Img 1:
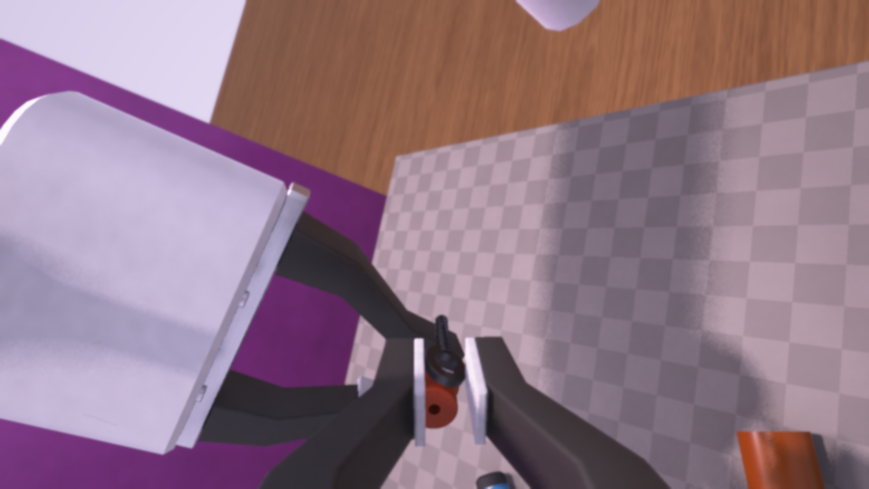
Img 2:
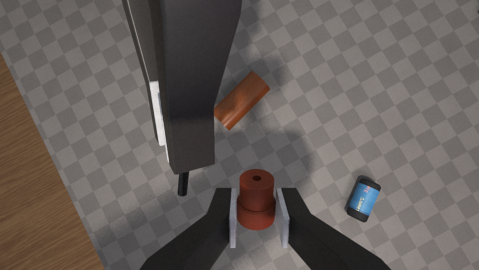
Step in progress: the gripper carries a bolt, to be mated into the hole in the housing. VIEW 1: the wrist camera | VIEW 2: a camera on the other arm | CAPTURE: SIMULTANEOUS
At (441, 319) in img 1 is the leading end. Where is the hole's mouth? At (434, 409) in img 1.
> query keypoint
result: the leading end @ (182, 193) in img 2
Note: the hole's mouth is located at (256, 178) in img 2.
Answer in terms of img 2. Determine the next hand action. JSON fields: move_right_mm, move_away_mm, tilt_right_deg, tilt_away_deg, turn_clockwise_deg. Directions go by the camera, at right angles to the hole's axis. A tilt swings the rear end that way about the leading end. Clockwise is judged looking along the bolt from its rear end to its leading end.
{"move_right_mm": 33.1, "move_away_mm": 11.3, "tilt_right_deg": -9, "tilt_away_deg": -4, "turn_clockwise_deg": 0}
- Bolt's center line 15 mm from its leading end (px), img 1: (443, 350)
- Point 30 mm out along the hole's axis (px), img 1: (438, 476)
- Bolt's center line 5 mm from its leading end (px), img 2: (183, 183)
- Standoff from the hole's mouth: 2.5 mm
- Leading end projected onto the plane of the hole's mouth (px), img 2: (182, 198)
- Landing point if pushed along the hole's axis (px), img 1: (441, 315)
